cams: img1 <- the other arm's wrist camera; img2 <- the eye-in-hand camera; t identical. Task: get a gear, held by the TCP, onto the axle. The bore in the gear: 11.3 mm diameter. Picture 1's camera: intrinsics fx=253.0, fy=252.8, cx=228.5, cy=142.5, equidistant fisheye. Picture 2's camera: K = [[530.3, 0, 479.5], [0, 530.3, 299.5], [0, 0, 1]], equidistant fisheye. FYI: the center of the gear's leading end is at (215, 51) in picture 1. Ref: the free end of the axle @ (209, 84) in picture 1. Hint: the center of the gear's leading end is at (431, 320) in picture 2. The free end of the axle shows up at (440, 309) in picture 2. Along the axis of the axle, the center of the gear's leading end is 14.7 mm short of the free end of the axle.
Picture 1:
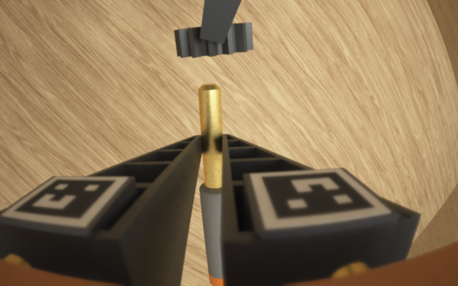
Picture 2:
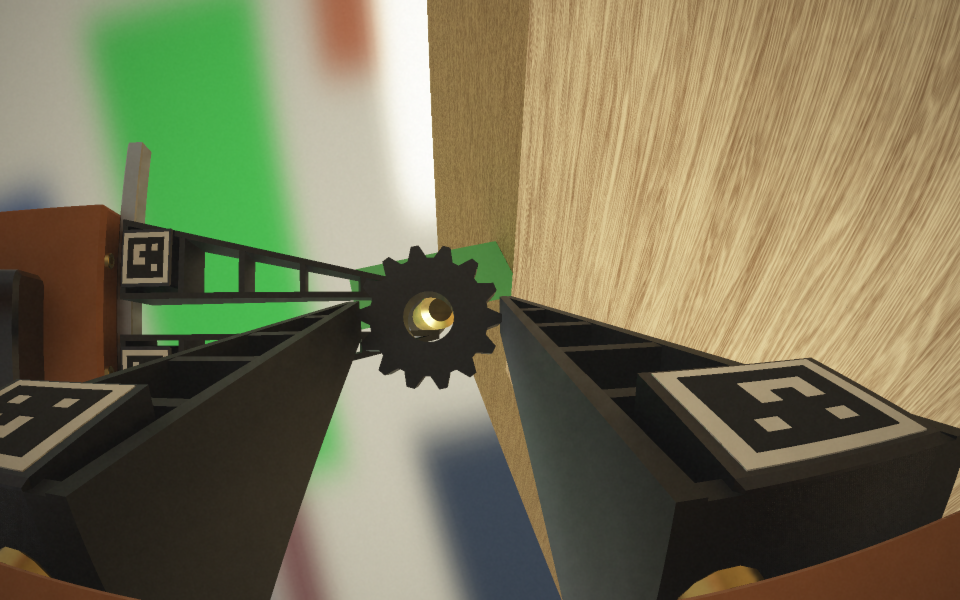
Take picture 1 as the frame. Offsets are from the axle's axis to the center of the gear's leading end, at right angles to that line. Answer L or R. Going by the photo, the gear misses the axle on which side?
R

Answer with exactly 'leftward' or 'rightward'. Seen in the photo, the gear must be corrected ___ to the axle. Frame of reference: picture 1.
leftward

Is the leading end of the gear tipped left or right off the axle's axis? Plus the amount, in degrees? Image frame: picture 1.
3° right

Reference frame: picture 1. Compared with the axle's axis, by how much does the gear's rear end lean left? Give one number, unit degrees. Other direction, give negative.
+3

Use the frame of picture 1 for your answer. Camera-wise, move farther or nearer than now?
Farther

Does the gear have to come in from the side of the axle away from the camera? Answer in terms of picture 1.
No

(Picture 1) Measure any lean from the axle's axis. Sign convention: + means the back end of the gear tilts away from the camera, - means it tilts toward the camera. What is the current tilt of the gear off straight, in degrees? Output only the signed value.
-7
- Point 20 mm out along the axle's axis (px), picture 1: (207, 40)
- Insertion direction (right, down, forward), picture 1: [0.03, 0.94, 0.34]
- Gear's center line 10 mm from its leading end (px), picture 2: (428, 317)
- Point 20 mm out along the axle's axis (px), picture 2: (448, 305)
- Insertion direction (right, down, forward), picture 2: [-0.17, 0.07, 0.98]
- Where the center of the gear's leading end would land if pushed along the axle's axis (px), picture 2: (426, 322)
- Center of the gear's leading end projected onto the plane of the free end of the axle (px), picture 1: (216, 85)
